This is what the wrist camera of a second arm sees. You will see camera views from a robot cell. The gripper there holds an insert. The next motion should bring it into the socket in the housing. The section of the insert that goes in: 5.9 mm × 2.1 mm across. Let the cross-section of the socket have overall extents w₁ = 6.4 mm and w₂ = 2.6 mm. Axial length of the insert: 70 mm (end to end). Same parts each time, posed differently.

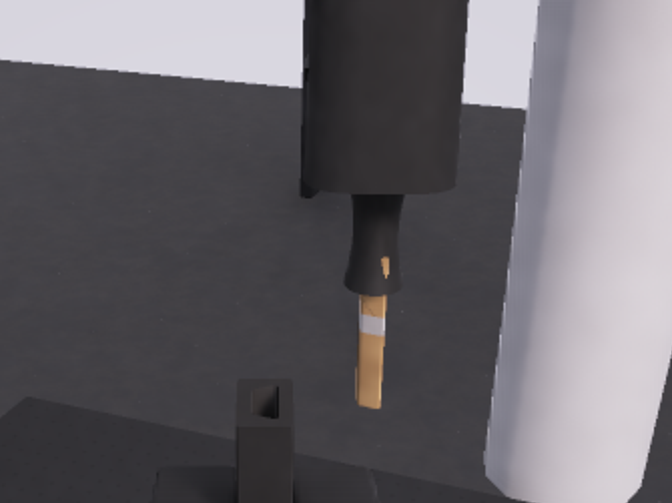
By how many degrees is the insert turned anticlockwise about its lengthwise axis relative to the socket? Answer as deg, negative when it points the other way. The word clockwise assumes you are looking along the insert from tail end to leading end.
-3

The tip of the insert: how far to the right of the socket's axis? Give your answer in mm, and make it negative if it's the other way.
9.3

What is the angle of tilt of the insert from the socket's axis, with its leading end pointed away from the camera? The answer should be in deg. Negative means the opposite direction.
-4

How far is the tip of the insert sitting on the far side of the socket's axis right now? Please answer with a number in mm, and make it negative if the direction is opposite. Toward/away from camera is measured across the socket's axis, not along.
1.0
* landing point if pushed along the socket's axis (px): [367, 399]
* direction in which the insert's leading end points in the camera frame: [0.00, 0.87, 0.49]
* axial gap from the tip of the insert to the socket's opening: 0.3 mm

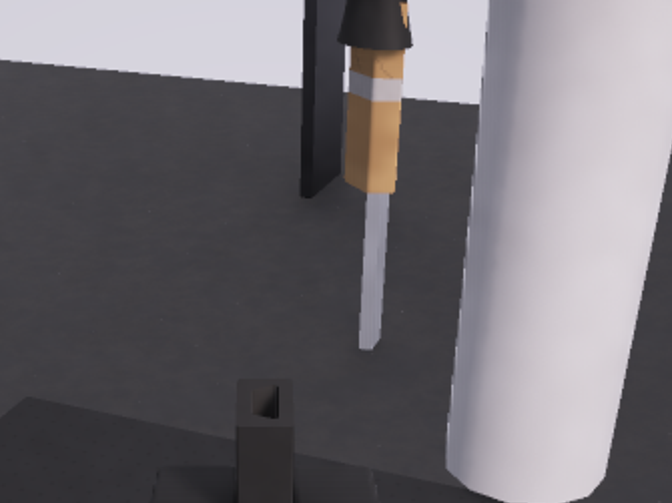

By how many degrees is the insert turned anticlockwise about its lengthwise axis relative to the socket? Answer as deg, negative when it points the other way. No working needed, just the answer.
23

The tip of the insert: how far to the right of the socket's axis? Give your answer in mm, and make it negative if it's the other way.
8.2

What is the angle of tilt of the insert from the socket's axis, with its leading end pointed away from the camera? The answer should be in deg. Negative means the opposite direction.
-2
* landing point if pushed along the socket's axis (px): [354, 403]
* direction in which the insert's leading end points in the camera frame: [-0.01, 0.86, 0.51]
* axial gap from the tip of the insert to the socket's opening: 20.0 mm

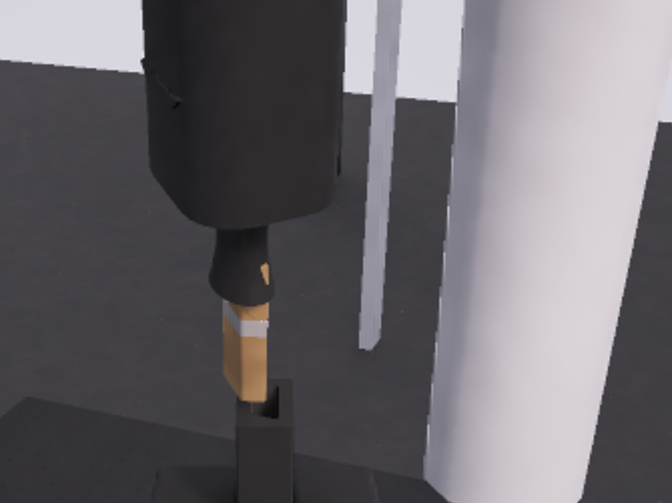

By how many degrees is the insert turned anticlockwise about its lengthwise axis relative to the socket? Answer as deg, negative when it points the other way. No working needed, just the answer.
24

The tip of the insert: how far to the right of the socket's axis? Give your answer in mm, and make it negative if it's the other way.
-2.0

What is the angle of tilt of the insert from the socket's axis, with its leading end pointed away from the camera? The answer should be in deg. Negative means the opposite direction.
10

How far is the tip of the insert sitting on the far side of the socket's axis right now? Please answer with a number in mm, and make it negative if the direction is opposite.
-1.0
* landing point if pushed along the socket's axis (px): [243, 407]
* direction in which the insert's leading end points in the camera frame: [-0.01, 0.72, 0.69]
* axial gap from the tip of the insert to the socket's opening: 2.2 mm

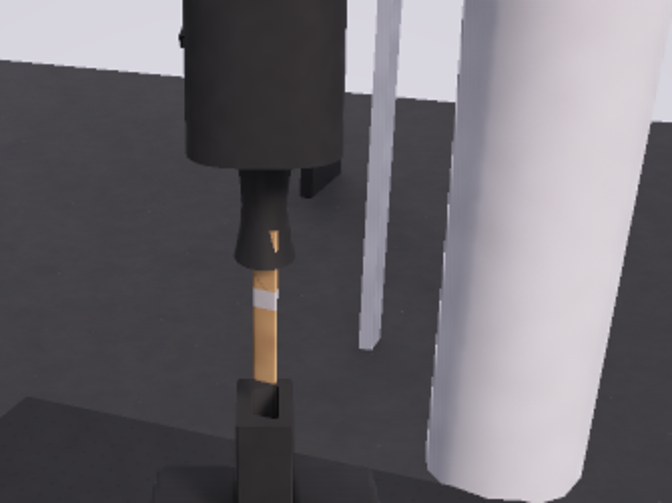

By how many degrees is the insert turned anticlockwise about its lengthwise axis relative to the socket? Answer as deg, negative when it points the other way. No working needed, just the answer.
0

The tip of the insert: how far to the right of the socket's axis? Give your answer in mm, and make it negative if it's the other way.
0.0

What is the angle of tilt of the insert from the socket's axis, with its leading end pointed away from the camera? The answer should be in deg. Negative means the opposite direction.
0

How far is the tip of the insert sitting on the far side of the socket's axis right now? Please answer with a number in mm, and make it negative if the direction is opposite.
0.0
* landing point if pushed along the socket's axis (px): [264, 401]
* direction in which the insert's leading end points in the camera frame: [0.00, 0.84, 0.55]
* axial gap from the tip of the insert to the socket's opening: 3.3 mm

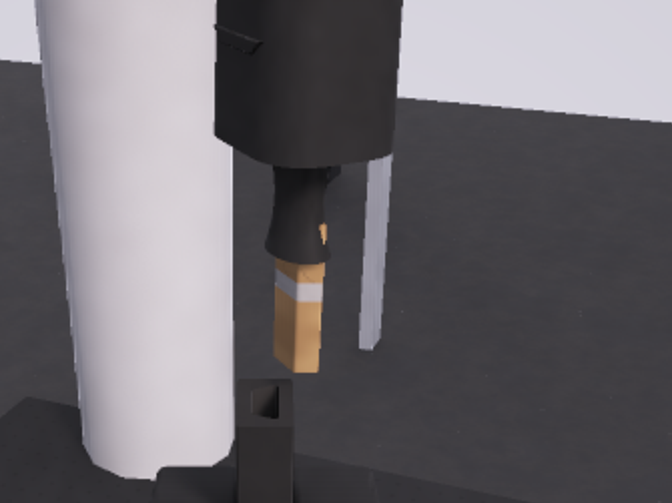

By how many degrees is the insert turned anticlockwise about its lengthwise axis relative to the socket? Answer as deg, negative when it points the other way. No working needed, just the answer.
28

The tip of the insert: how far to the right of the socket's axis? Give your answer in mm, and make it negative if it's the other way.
2.5

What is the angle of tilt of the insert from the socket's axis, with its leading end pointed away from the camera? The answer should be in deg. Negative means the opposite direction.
0

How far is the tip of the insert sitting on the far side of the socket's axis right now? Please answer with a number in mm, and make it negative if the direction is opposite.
2.6
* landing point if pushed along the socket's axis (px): [292, 388]
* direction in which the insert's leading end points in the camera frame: [-0.02, 0.84, 0.54]
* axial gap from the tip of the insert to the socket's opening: 2.7 mm

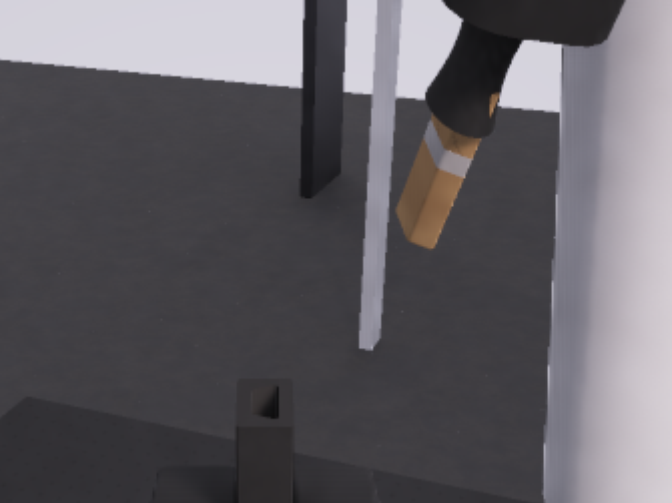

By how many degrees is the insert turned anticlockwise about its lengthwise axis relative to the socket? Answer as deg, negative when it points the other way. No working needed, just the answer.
11

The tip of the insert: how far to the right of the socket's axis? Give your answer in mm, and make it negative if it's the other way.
12.1

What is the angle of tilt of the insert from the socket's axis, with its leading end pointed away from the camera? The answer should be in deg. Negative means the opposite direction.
16

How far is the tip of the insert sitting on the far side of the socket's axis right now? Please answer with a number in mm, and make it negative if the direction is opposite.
-0.5
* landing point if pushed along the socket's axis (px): [398, 408]
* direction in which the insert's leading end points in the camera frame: [-0.22, 0.62, 0.75]
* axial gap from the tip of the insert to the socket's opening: 17.0 mm

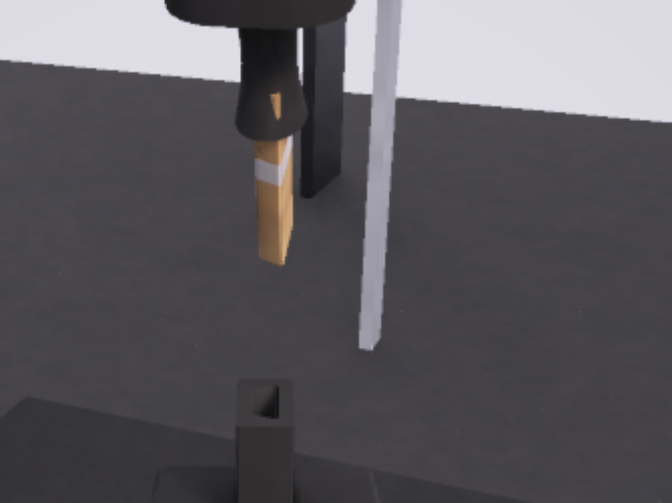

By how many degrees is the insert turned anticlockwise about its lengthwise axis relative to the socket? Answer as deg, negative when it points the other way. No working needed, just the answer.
-9

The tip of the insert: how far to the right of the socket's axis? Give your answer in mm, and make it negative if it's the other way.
0.9

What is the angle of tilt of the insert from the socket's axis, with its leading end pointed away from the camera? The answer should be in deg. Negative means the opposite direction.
13

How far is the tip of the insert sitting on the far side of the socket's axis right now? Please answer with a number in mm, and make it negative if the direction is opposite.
-4.6
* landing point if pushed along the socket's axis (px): [274, 426]
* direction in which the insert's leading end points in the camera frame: [0.03, 0.69, 0.72]
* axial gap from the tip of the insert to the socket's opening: 16.6 mm

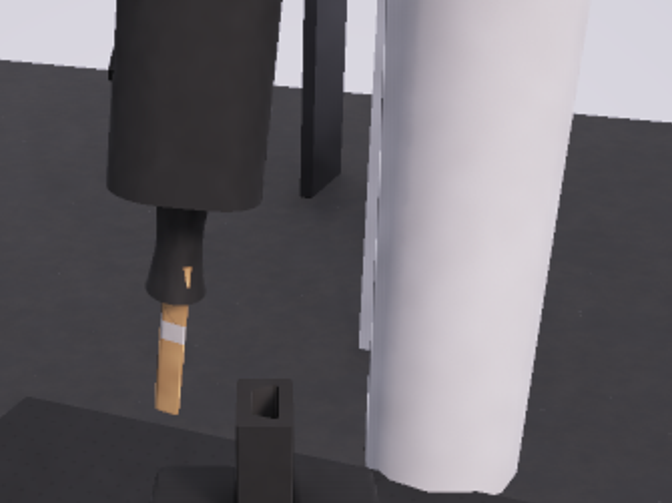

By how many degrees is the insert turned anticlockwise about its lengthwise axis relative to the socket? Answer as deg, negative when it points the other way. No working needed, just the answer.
4

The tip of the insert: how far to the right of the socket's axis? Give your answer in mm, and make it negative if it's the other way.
-8.9

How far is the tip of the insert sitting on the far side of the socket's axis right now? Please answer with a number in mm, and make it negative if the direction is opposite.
-0.4
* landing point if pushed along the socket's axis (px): [167, 406]
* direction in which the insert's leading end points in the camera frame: [-0.12, 0.83, 0.54]
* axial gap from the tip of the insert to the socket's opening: 0.7 mm
